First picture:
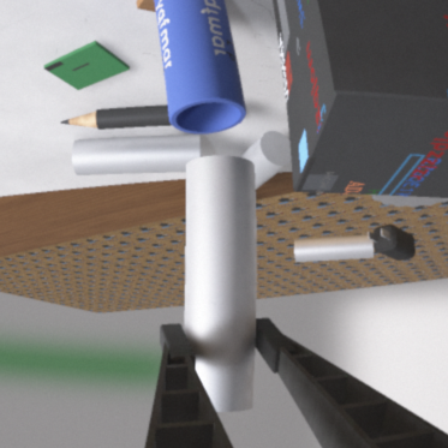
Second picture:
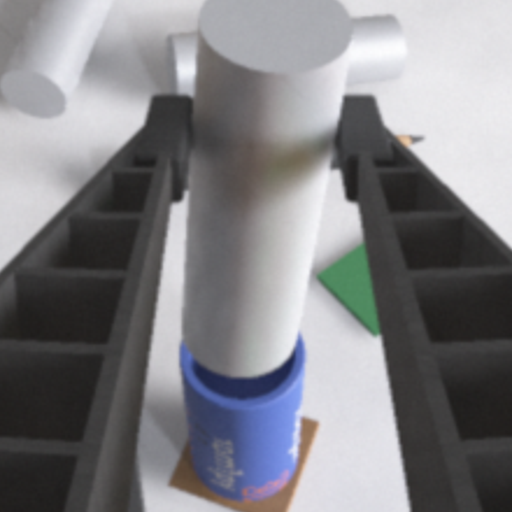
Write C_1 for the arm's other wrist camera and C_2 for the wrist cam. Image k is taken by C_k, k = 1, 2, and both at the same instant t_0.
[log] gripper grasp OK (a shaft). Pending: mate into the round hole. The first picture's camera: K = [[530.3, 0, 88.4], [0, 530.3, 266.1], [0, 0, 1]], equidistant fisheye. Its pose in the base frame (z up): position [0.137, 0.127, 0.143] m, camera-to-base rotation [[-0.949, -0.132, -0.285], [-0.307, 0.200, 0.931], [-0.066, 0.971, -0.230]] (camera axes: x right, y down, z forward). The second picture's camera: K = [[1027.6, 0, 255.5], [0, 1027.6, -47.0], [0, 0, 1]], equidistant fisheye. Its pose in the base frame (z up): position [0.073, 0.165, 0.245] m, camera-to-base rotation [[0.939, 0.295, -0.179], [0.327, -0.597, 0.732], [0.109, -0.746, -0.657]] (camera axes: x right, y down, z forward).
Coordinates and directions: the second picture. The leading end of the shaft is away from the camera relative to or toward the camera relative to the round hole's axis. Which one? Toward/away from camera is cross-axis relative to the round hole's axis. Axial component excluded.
Toward

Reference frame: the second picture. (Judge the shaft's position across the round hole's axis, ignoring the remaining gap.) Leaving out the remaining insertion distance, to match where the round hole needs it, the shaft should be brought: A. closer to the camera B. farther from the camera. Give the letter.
B

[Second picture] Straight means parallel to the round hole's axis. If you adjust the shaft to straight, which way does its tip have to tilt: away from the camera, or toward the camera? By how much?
Away from the camera, 4.9 degrees

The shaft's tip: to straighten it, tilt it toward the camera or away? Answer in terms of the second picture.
Away, by 4.9°.

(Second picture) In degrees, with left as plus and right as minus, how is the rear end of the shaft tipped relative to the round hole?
-4.8°

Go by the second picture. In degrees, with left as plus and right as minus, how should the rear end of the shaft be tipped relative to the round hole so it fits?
+4.8°
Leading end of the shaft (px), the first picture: (220, 166)
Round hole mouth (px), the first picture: (208, 117)
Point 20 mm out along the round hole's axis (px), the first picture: (215, 174)
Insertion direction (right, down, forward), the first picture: [-0.04, -0.98, 0.20]
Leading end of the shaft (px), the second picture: (239, 329)
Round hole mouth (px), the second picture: (242, 352)
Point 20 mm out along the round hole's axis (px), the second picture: (241, 302)
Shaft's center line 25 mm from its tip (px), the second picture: (249, 244)
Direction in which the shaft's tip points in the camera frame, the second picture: [-0.08, 0.82, 0.56]
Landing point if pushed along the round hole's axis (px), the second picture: (240, 377)
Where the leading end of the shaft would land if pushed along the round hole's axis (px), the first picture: (212, 110)

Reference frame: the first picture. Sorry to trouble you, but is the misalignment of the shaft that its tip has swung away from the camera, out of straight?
No
